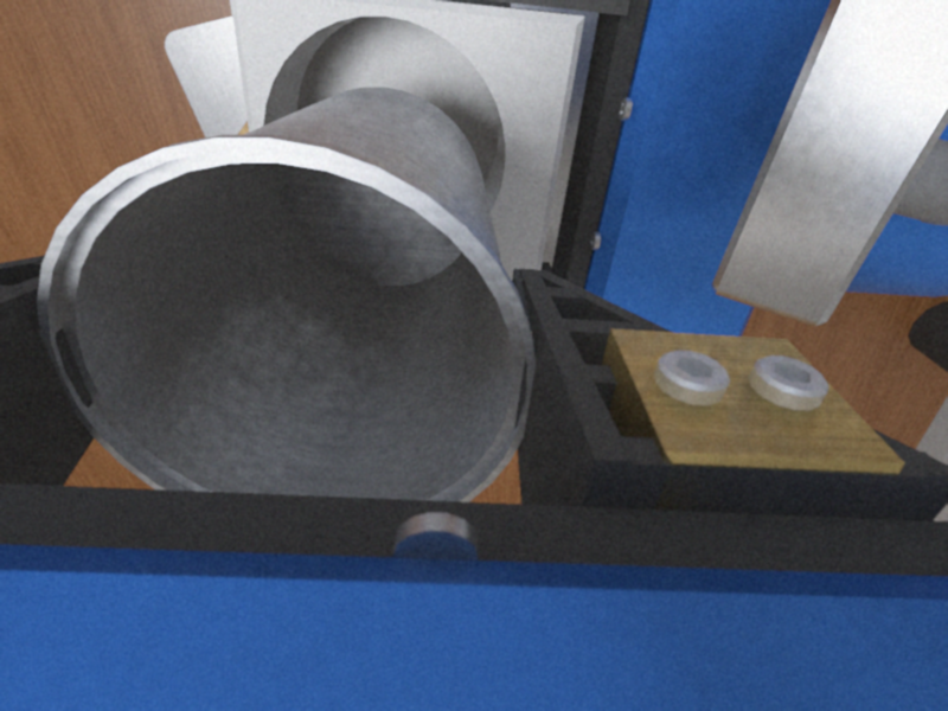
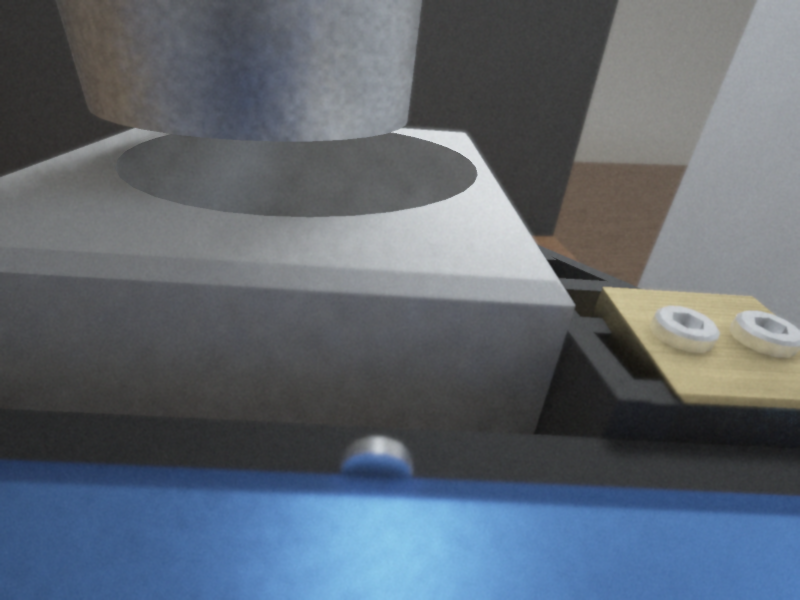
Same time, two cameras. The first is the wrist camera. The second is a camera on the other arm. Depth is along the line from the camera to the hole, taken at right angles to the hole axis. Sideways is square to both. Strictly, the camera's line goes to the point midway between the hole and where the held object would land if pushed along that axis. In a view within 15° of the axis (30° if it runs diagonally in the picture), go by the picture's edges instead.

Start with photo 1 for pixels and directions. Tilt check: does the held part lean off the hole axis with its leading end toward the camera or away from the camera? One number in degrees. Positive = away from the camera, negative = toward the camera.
1
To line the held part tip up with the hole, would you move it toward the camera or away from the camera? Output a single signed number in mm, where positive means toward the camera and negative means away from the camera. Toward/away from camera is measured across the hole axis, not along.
7
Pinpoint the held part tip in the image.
(384,197)
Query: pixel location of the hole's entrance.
(386,157)
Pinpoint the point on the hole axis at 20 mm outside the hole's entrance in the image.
(374,181)
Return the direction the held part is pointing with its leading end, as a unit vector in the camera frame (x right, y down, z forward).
[-0.01, -0.55, 0.83]
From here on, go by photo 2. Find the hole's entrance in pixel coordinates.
(309,155)
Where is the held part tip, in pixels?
(261,108)
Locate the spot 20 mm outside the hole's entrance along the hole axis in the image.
(304,18)
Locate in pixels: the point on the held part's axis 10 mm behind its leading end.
(256,36)
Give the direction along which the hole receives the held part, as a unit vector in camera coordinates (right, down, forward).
[-0.07, 0.85, 0.52]
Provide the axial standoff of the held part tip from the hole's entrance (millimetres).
7 mm
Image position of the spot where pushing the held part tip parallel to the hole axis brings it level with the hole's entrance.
(265,153)
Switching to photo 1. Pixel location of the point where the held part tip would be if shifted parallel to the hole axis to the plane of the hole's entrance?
(388,188)
